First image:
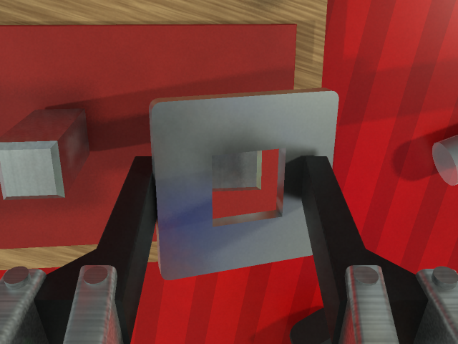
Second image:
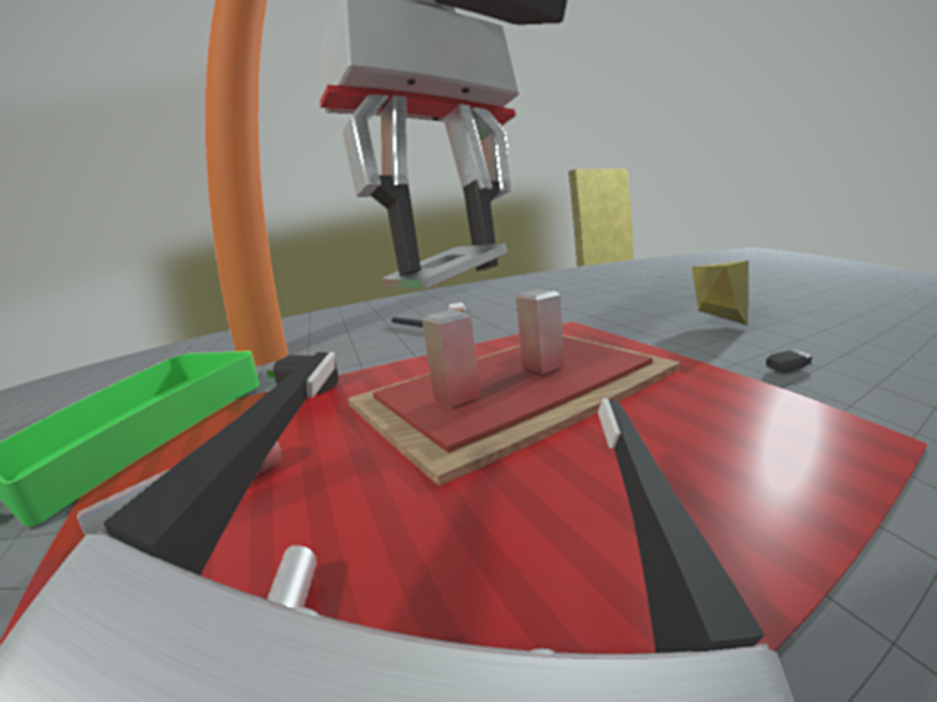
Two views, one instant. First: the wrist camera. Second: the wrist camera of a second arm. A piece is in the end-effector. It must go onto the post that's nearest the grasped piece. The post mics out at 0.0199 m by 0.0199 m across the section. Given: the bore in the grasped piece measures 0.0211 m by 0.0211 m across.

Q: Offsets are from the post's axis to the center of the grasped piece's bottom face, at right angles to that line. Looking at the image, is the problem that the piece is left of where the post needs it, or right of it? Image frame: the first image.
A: It's right of it.

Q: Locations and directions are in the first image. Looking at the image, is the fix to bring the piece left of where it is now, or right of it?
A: The fix is to bring it left.

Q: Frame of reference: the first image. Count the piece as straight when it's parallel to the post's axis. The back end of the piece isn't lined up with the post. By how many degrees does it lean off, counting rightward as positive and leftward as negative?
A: +10.6°

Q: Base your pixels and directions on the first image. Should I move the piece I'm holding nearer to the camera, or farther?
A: I should move it farther.

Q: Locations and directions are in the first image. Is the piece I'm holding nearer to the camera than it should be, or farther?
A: It's nearer than it should be.

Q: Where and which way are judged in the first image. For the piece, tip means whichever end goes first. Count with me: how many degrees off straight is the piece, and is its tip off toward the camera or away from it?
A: 5.2 degrees, toward the camera.

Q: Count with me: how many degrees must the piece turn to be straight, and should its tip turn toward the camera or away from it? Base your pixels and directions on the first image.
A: 5.2 degrees, away from the camera.
